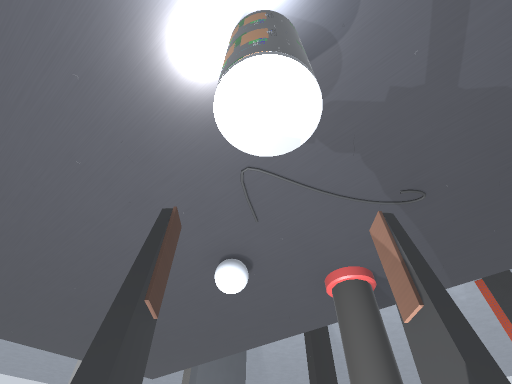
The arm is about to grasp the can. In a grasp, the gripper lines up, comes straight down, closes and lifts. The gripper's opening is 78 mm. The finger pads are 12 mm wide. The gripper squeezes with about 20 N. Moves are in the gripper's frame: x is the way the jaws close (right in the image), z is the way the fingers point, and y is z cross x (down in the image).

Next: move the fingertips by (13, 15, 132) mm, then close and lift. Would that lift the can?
No
